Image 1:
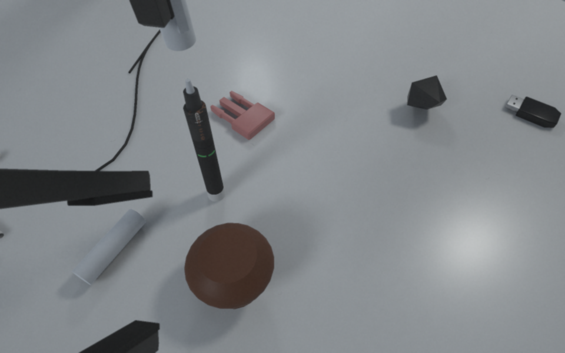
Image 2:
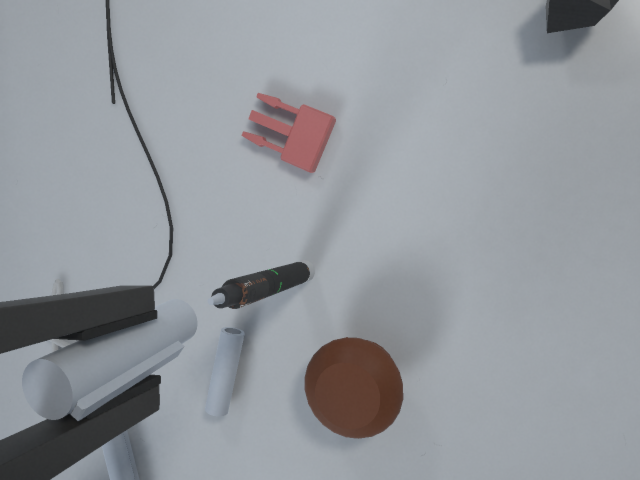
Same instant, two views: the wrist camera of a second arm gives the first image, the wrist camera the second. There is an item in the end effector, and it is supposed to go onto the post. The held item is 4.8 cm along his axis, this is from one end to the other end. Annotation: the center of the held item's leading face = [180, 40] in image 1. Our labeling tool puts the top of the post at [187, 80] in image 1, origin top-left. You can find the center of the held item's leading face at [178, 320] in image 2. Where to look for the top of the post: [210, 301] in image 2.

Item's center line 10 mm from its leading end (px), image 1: [174, 20]
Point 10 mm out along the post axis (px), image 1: [183, 63]
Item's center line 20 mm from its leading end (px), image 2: [135, 343]
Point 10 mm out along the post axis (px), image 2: [195, 306]
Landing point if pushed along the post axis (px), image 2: [217, 306]
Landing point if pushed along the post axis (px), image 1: [191, 83]

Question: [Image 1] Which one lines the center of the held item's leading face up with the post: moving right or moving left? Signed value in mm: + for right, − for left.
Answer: -1.2

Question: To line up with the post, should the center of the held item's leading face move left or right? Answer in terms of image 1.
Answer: Left

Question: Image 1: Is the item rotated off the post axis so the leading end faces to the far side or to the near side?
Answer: Far side

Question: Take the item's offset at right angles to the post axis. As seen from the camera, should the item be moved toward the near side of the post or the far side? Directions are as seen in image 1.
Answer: far
